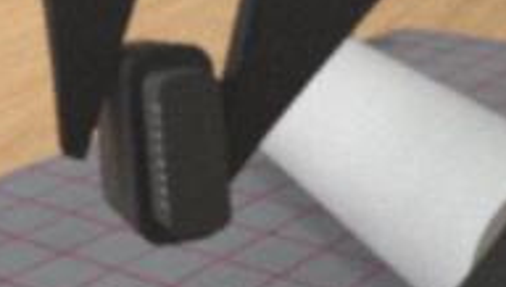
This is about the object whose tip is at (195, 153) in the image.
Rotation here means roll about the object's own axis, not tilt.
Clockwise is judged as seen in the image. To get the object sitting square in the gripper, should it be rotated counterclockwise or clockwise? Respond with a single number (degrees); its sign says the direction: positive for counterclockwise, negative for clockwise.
-22

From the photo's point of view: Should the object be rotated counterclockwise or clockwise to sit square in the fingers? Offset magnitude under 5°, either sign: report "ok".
clockwise
